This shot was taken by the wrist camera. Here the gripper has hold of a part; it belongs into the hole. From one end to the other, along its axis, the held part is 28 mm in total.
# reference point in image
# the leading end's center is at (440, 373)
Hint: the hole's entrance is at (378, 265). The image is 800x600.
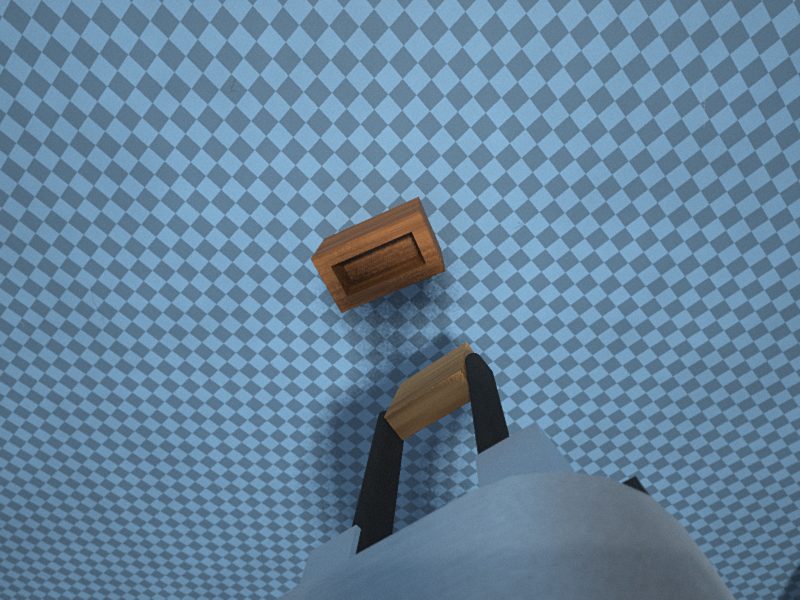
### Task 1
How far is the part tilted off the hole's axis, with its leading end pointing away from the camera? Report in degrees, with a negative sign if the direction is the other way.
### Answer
10
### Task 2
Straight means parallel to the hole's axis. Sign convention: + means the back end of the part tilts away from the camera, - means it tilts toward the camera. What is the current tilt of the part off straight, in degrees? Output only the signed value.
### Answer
-10
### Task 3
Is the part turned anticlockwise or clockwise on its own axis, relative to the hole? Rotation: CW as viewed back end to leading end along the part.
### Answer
anticlockwise
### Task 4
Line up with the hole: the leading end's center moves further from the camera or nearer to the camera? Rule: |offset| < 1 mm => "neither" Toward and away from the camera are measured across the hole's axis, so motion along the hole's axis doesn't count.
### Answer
nearer
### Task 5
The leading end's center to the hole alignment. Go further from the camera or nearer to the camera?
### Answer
nearer
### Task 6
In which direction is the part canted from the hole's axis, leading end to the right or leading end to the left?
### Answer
right
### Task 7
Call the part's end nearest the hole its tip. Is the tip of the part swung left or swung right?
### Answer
It's swung right.
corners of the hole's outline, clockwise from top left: (330, 266), (411, 231), (426, 264), (347, 296)
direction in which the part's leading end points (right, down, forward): [0.22, -0.24, 0.95]
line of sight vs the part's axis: 25 deg
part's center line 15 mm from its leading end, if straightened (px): (443, 397)
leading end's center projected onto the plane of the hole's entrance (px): (437, 340)
